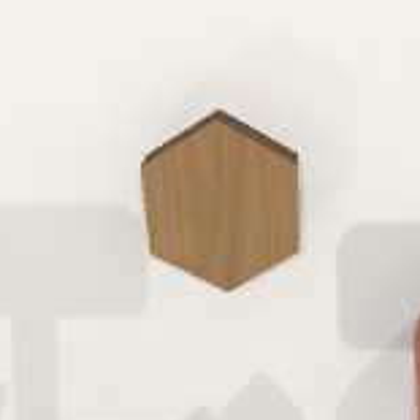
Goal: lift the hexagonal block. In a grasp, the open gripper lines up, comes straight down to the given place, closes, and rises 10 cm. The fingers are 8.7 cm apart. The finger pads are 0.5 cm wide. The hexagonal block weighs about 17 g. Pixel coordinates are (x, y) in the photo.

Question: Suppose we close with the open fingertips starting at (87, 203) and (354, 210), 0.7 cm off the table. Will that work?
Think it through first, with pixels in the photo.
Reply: Way in: clear.
The fingers overlap it by 0.7 cm from their tips.
Width at the pads: 4.8 cm
Once gripped, the pads press on it head-on.
Weight: about 17 g
Center of mass: (223, 204), 0.1 cm horizontally from the middle of where it's gripped
The pads can hold that.
Answer: Yes.
